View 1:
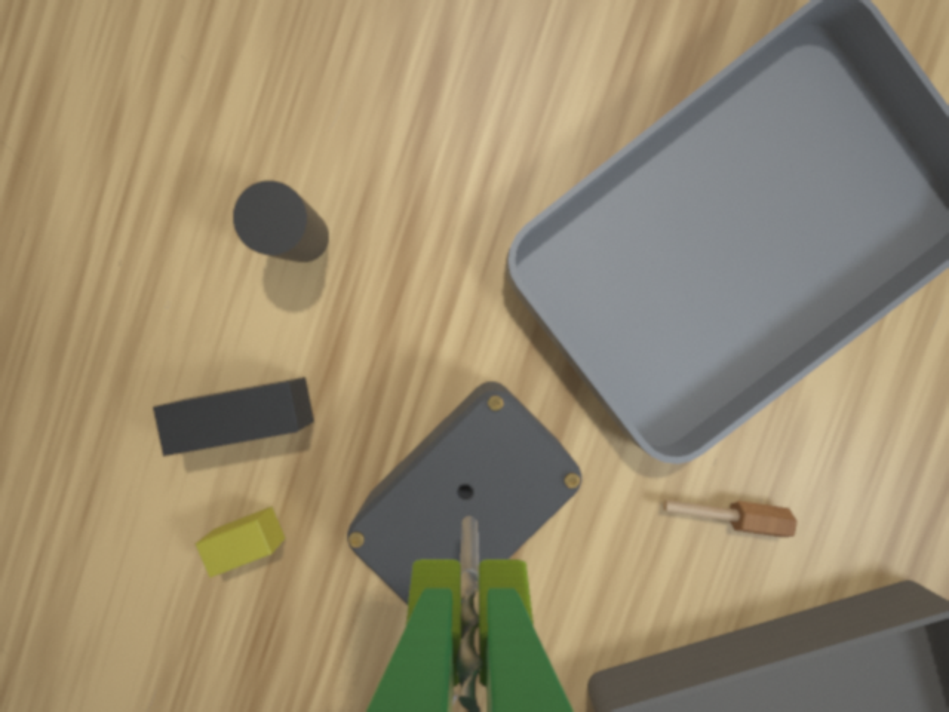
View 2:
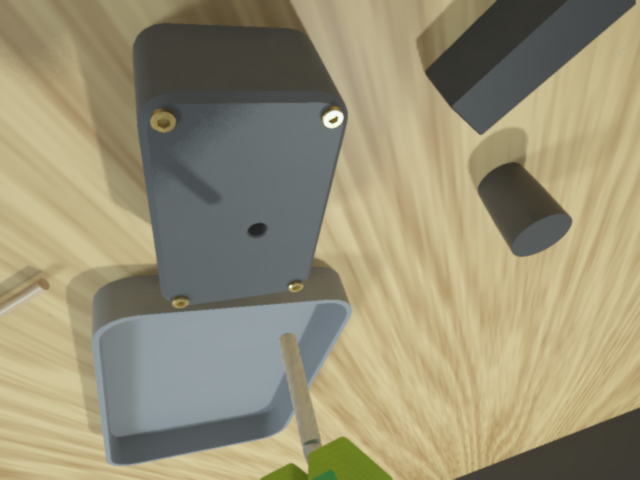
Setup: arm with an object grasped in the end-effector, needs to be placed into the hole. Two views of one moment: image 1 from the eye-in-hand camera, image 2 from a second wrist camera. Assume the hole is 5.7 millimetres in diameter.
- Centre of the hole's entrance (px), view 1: (464, 492)
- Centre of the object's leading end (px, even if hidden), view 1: (469, 523)
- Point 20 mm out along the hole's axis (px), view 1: (464, 514)
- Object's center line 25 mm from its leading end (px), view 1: (469, 573)
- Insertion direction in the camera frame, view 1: [0.00, -0.04, 1.00]
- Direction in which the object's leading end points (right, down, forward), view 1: [0.00, -0.09, 1.00]
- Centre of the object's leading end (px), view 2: (286, 336)
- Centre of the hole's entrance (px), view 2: (258, 230)
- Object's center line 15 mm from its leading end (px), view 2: (299, 391)
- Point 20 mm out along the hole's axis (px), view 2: (272, 285)
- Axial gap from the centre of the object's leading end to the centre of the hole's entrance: 34 mm
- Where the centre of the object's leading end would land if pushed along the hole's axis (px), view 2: (260, 237)
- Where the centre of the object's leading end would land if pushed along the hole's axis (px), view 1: (469, 483)
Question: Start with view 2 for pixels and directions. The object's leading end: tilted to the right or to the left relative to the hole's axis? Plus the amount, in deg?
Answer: 1.6° right
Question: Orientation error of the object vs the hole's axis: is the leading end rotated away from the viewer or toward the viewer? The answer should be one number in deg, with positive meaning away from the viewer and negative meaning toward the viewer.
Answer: 2.4
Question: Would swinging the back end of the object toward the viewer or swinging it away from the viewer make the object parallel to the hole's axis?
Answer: Away
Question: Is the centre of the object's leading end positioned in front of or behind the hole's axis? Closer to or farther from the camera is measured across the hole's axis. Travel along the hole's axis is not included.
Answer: Behind
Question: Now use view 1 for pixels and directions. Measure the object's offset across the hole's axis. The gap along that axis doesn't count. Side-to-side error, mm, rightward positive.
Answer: 2 mm
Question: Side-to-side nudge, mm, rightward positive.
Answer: -2 mm
